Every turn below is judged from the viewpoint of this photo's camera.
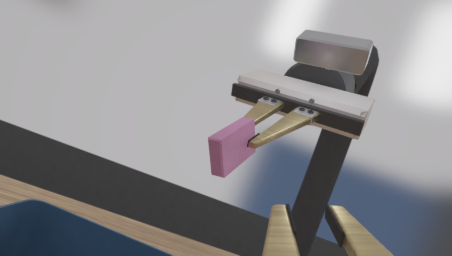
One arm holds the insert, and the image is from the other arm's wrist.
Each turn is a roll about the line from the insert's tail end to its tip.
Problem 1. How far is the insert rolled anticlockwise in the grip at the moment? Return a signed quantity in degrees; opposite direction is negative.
+11.8

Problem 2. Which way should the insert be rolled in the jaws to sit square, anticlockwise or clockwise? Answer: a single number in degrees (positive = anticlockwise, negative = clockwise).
-11.8
